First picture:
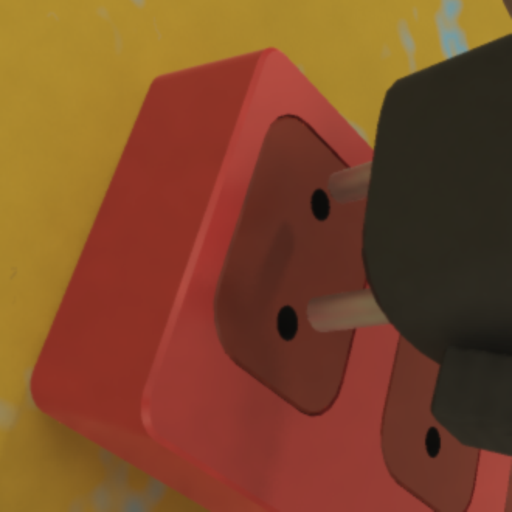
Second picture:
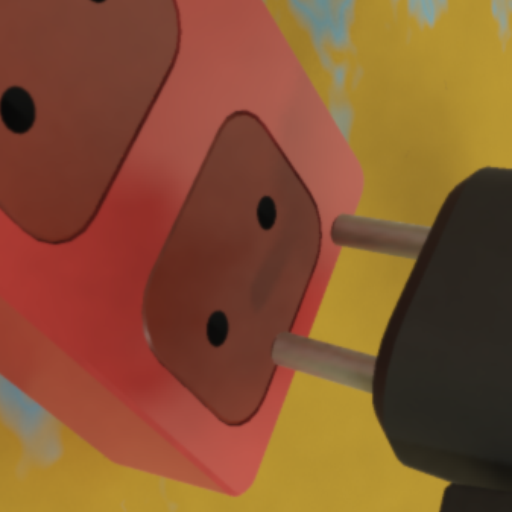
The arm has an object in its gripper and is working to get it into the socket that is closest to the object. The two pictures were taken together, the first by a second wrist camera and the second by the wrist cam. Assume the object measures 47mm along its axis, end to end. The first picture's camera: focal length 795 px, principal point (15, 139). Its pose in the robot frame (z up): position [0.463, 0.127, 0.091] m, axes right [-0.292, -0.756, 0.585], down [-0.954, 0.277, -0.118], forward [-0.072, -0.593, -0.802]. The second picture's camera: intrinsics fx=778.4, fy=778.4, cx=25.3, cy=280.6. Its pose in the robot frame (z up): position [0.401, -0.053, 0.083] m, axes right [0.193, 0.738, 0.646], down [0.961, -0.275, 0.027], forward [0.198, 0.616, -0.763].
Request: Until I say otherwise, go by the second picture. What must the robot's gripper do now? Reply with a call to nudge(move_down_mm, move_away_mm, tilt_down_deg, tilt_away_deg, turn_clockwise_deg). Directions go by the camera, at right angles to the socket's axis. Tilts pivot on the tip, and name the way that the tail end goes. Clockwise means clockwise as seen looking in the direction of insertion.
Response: nudge(-2.1, -4.7, -10, -5, 1)
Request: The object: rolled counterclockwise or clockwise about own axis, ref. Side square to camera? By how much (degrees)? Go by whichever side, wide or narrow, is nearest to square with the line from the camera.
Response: 27° clockwise
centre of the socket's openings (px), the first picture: (304, 262)
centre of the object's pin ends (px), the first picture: (326, 249)
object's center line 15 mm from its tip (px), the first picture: (430, 225)
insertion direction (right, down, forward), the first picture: [-0.59, 0.12, 0.80]
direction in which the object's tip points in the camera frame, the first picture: [-0.49, 0.30, 0.82]
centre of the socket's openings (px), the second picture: (242, 268)
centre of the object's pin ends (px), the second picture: (307, 286)
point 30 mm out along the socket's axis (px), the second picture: (487, 273)
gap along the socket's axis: 6.8 mm
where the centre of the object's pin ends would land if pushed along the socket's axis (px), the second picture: (262, 284)
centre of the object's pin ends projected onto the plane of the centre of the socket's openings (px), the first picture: (282, 249)
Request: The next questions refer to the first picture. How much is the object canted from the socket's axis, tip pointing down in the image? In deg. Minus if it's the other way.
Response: 10
